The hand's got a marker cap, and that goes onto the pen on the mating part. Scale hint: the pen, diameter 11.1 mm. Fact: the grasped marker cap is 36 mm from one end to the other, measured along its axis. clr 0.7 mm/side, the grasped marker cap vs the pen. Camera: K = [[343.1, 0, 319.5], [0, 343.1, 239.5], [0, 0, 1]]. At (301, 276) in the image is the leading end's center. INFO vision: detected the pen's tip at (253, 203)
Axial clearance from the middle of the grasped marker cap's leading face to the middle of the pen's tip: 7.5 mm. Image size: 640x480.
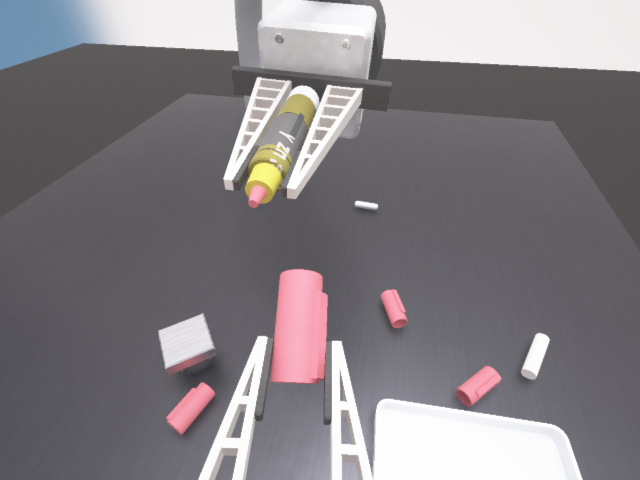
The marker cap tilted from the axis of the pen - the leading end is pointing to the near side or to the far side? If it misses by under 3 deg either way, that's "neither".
near side
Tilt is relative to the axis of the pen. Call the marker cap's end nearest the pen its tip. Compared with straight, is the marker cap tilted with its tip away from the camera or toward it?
It's tilted with its tip toward the camera.
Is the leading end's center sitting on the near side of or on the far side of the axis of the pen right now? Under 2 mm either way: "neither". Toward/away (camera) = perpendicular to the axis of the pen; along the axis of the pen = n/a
far side
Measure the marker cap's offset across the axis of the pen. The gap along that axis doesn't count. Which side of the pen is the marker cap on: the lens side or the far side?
the far side
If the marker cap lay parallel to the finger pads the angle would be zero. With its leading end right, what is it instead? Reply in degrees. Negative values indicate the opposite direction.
-1
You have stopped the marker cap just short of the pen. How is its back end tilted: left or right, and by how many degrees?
Right, 13°
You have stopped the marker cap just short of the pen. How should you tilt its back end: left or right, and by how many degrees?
Left, 13°
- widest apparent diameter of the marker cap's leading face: 42 px
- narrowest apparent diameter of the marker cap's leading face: 13 px
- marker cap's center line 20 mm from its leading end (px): (297, 331)
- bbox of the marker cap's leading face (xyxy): [280, 269, 322, 282]
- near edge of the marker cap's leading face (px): (307, 269)
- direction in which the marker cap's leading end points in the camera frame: [0.04, -0.91, 0.41]
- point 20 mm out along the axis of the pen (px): (232, 245)
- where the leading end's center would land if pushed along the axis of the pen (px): (305, 261)
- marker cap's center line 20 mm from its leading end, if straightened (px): (288, 323)
